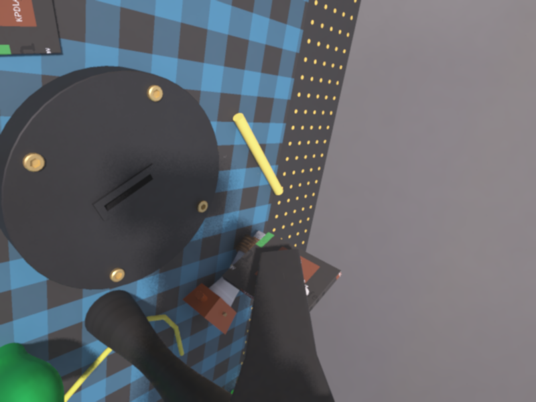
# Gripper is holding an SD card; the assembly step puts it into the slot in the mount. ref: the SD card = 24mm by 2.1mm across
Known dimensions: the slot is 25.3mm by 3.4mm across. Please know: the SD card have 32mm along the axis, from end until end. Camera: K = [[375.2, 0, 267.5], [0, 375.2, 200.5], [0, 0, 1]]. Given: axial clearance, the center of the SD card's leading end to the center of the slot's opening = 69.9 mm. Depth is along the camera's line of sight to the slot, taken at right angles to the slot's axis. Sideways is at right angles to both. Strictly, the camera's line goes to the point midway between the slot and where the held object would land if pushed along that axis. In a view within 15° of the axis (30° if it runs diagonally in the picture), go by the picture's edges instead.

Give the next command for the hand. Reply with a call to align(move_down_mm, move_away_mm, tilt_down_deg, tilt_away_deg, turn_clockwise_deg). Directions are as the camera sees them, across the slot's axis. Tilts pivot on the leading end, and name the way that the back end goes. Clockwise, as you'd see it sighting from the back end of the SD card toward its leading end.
align(3.1, -5.1, 0, 0, -1)
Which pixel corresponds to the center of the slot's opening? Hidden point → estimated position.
[129, 191]
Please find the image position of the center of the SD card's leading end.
[246, 254]
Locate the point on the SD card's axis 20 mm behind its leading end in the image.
[289, 280]
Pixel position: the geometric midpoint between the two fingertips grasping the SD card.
[283, 265]
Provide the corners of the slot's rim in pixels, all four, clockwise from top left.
[103, 205], [150, 173], [153, 179], [107, 211]
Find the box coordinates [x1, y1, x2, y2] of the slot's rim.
[103, 173, 153, 211]
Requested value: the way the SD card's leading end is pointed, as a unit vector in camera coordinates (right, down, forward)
[-0.73, -0.34, 0.59]
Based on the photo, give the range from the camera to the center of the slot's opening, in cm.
18.2 cm
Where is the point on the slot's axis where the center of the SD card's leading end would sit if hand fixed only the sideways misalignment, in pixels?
[234, 257]
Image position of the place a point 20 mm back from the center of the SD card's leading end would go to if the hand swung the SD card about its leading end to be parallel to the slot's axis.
[289, 280]
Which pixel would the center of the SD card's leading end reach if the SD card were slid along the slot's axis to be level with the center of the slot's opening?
[141, 191]
